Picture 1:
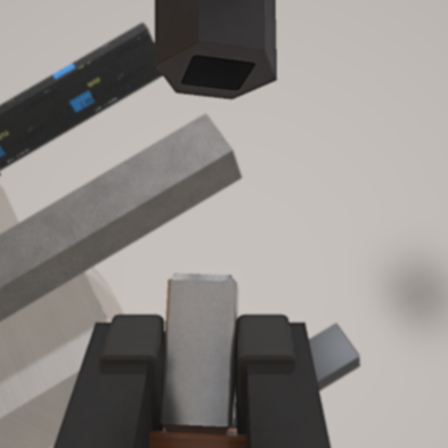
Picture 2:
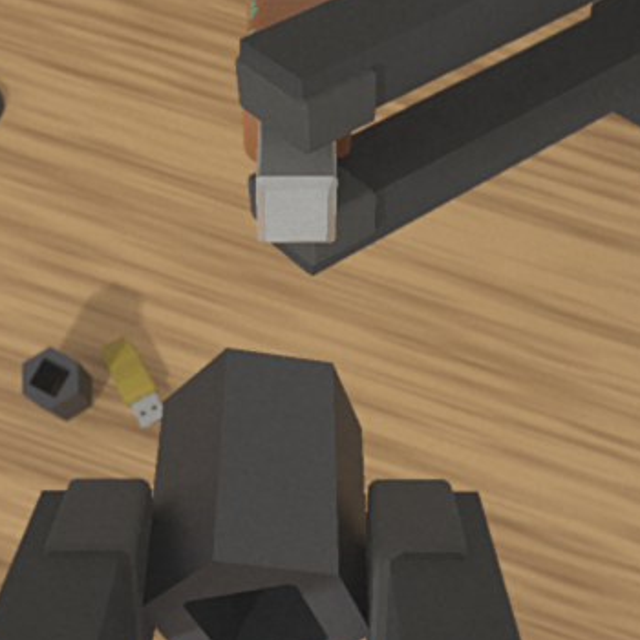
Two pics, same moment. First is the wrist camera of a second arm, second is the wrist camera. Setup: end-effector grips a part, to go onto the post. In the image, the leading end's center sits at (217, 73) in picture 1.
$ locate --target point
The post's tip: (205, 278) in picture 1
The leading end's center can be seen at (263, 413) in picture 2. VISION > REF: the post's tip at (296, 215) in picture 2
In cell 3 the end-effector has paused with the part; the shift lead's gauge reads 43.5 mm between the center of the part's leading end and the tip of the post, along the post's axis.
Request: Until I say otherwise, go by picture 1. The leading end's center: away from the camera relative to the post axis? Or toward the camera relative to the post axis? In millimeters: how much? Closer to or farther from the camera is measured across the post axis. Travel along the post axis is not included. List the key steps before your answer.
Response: Picture 1: leading end at (217, 73), post at (205, 278)
Picture 2: leading end at (263, 413), post at (296, 215)
Let g be the gap along the axis, d the offset away from picture 1's camera, and s the offset to the right in picture 1
s ≈ 0.6 mm
In picture 1 it looks 42.3 mm out along the axis: 0.99 g - 0.16 d = 42.3
In picture 2 it looks -4.1 mm across the axis (right is positive): -1.0 d - 0.09 s = -4.1
Solving: g = 43.4 mm, d = 4.0 mm
=> 4.0 mm away

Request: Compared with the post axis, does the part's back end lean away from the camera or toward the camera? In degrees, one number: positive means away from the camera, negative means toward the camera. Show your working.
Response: Leading end at (217, 73)
10 mm back along its center line: (217, 28)
If it were straight, that would be at (219, 28)
The difference has a component of 0.1 px away from the camera
At about 2.59 px/mm, that's 0.1 / 2.59 = 0.0 mm
Its back end leans asin(0.0 / 10) = 0° that way
=> 0

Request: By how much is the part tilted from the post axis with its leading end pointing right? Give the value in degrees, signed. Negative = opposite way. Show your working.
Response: Leading end at (217, 73)
10 mm back along its center line: (217, 28)
If it were straight, that would be at (219, 28)
The difference has a component of 2.2 px left
At about 4.8 px/mm, that's 2.2 / 4.8 = 0.5 mm
Its back end leans asin(0.5 / 10) = 3° that way, so its leading end points right
=> +3

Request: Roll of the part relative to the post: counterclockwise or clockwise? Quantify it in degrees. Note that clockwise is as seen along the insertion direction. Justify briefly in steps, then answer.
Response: Across its leading end, its midline runs from (158, 66) to (273, 80)
Matched to the post, that would run from (157, 75) to (277, 72)
So it's rolled about 18° counterclockwise
=> 18 deg counterclockwise
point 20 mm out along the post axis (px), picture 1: (209, 177)
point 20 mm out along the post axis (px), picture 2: (295, 297)
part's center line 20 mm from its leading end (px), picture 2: (259, 541)
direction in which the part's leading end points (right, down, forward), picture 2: [0.02, -0.76, 0.65]
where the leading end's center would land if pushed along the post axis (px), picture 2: (270, 214)
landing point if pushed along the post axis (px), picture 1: (208, 281)
